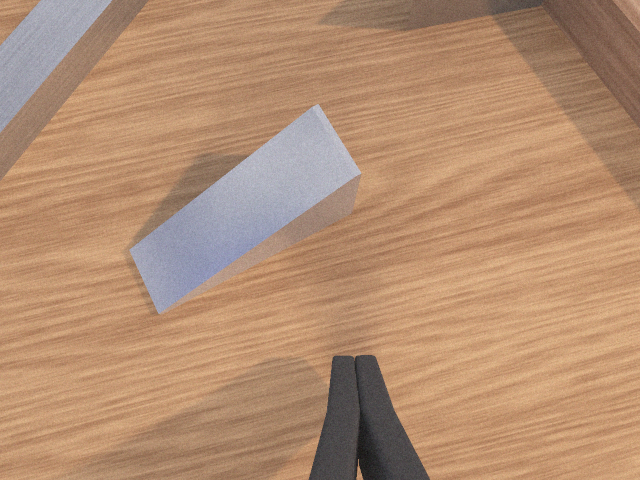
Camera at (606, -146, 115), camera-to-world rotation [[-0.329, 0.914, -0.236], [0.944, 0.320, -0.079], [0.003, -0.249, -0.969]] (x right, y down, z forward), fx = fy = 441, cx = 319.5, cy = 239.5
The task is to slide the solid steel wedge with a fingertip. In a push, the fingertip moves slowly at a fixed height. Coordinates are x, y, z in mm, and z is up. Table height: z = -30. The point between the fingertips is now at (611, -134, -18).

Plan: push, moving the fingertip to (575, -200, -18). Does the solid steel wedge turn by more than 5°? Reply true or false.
true
